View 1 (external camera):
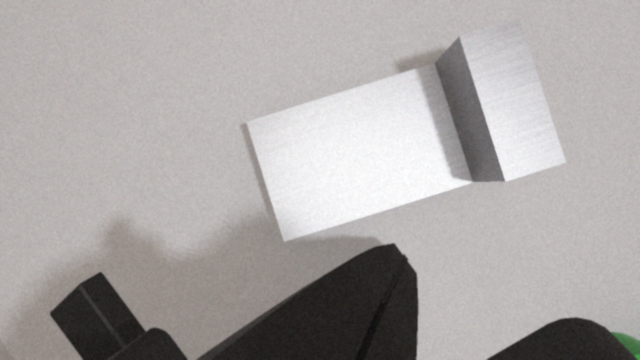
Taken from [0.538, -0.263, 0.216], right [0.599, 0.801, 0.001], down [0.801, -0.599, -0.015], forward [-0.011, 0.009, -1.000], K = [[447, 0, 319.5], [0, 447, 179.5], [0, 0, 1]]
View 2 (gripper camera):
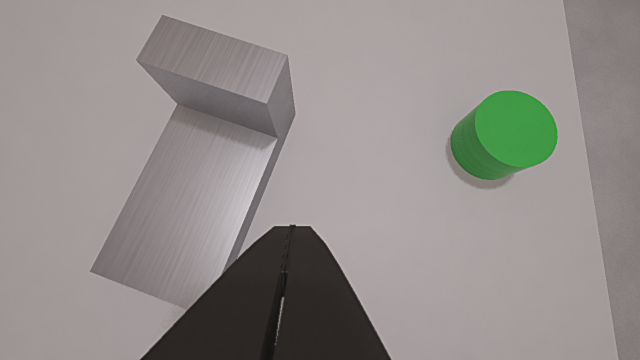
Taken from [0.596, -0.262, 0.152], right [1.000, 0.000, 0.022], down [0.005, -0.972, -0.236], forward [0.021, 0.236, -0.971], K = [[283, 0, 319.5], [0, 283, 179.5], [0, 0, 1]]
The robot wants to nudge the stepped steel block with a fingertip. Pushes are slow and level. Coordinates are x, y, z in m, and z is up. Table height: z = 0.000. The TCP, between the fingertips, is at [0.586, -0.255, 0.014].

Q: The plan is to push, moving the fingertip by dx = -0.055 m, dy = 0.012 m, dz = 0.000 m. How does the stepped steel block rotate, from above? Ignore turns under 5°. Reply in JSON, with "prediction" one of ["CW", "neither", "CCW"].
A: {"prediction": "CW"}

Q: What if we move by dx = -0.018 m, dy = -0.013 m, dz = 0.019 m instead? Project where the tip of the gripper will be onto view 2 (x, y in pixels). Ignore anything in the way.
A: [244, 266]

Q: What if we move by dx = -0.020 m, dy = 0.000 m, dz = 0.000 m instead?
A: [251, 234]

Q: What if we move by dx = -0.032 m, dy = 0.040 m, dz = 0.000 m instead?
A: [232, 155]
